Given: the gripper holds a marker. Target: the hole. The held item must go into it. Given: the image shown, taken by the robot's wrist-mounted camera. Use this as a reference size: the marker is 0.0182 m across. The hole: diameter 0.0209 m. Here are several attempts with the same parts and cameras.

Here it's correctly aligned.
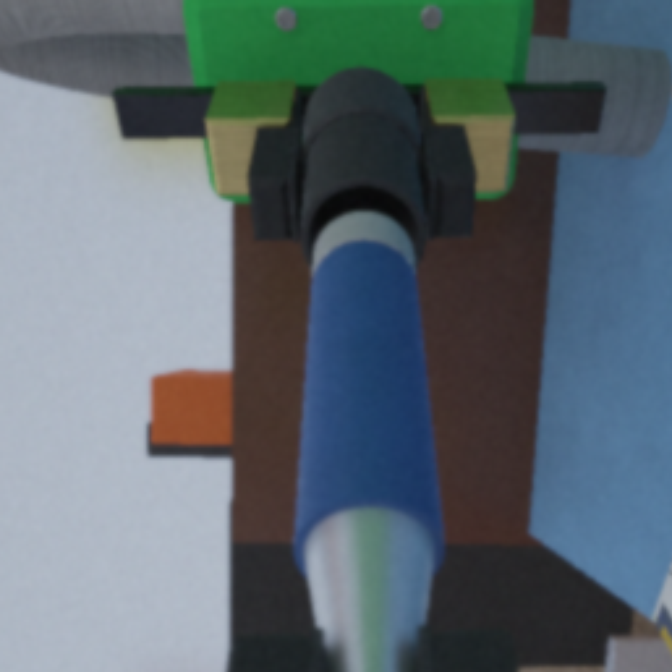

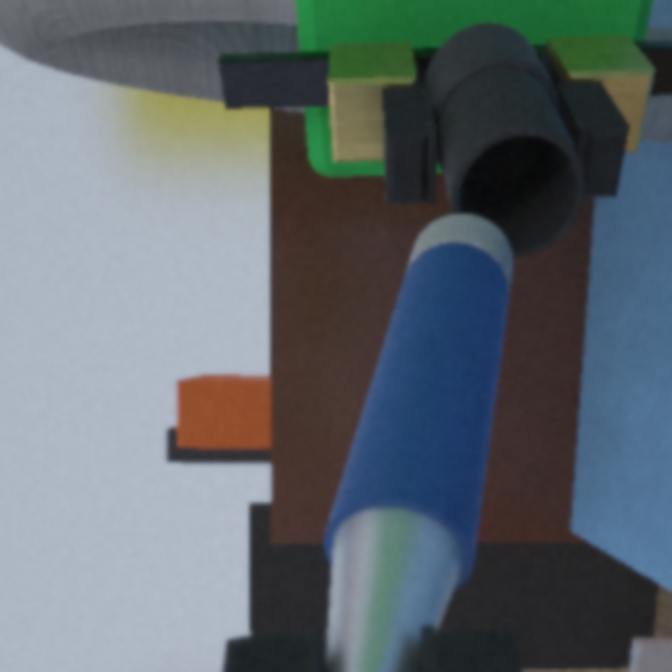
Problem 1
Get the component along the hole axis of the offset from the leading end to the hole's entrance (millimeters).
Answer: 4.2

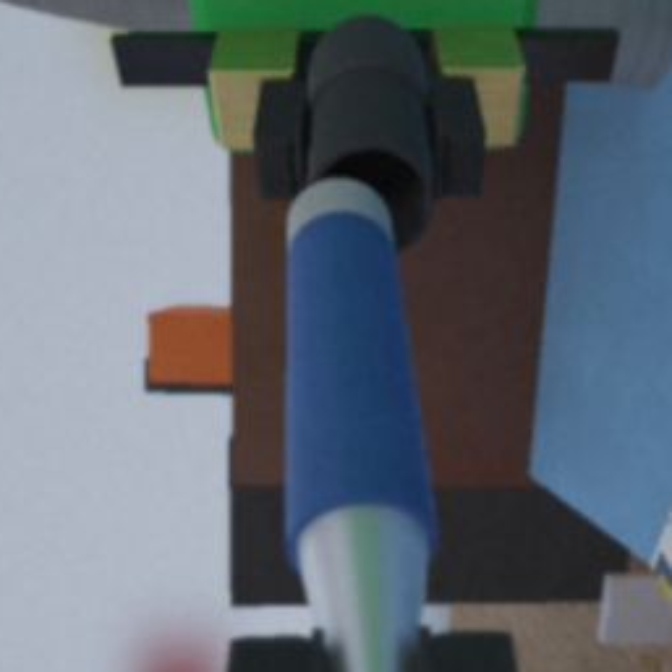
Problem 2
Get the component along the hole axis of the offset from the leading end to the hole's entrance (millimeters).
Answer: 10.1

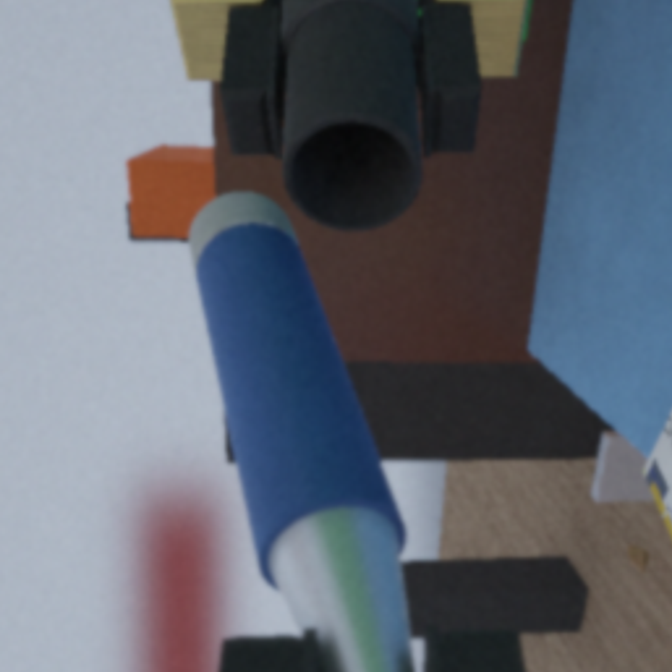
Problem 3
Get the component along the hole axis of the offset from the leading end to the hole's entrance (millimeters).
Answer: 5.1

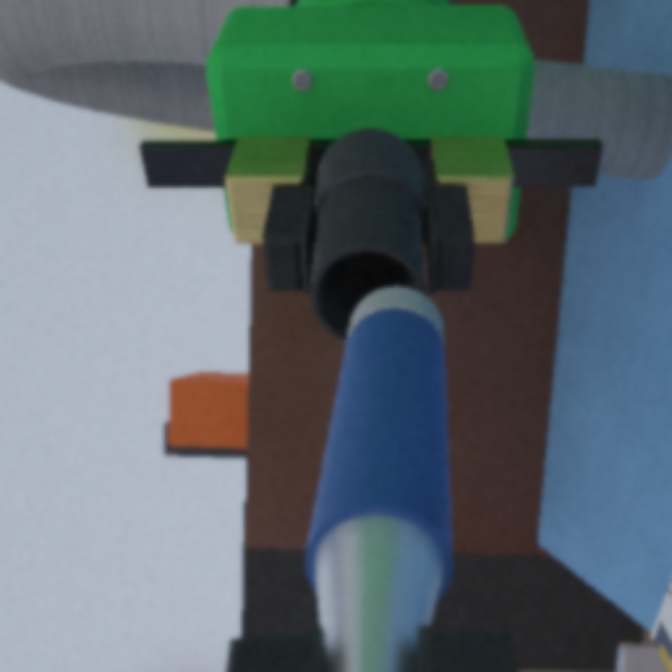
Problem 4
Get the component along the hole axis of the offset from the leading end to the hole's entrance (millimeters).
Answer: 11.1

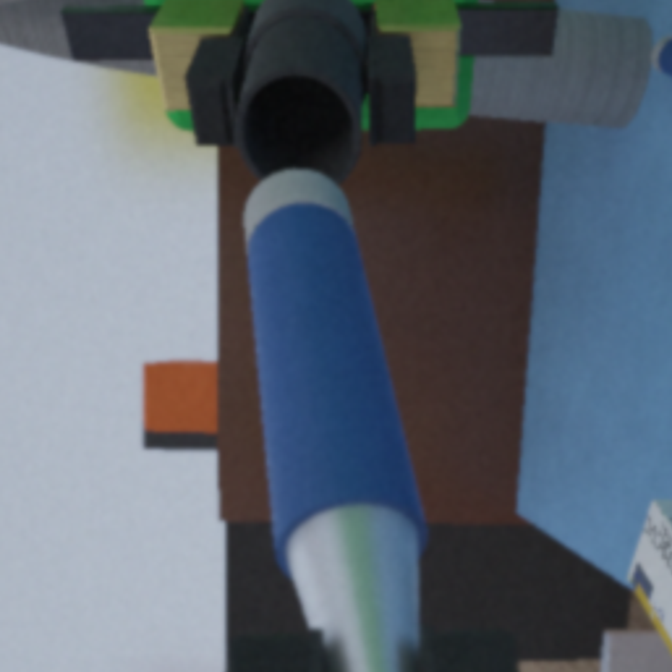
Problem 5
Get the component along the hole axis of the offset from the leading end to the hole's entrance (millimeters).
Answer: 20.9

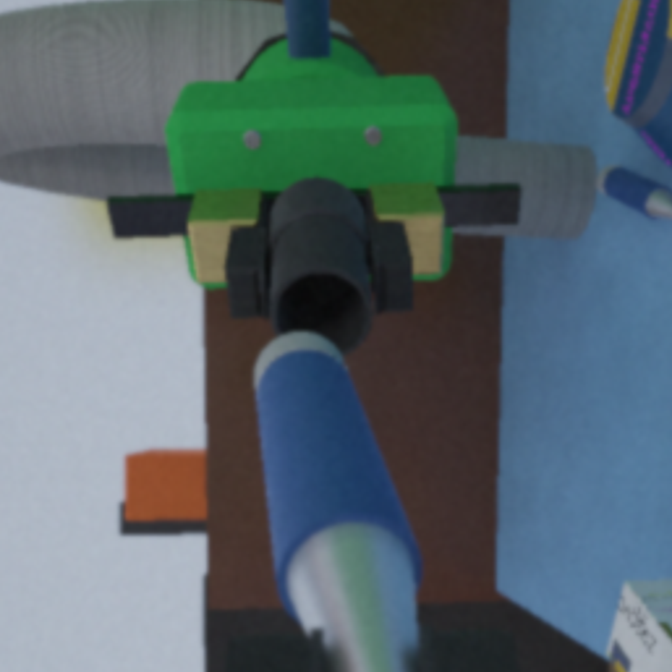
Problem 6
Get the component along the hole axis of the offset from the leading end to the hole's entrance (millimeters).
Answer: 29.2

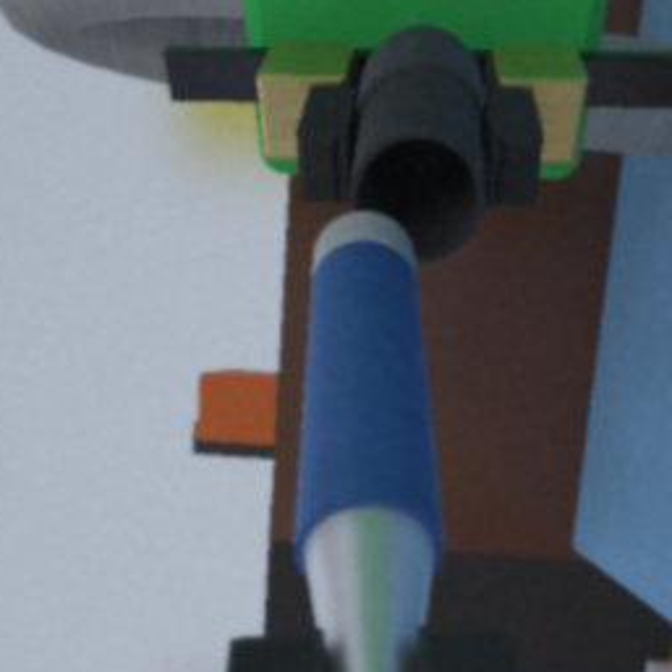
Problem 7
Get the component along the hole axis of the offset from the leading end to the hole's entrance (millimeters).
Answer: 0.7
